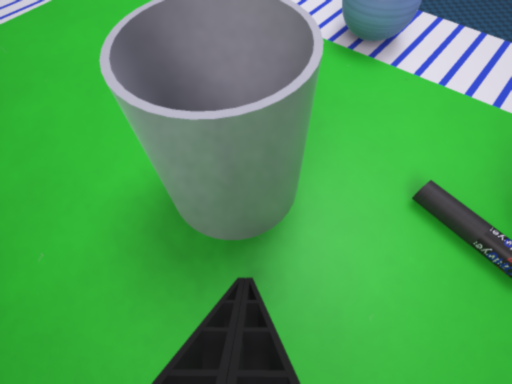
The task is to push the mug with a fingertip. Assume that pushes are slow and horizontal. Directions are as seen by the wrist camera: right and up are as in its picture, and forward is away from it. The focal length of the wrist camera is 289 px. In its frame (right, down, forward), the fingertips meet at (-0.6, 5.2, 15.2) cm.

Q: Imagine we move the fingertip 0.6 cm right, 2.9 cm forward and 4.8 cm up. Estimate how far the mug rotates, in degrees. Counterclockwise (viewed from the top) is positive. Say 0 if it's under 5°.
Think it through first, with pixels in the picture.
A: The push goes from (245, 290) to (257, 197).
In the picture, it goes mostly up.
The center of mass is at (233, 132). Projected to the push's height, it's at (237, 165).
The push's line passes right of the center of mass.
Pushing up, right of the center of mass, turns it counterclockwise.
Answer: 9

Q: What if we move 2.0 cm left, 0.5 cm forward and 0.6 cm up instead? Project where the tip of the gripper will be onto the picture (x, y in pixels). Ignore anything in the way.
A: (208, 276)

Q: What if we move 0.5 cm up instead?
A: (245, 281)

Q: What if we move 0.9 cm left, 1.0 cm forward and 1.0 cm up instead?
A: (229, 266)

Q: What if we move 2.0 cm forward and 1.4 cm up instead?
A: (246, 256)
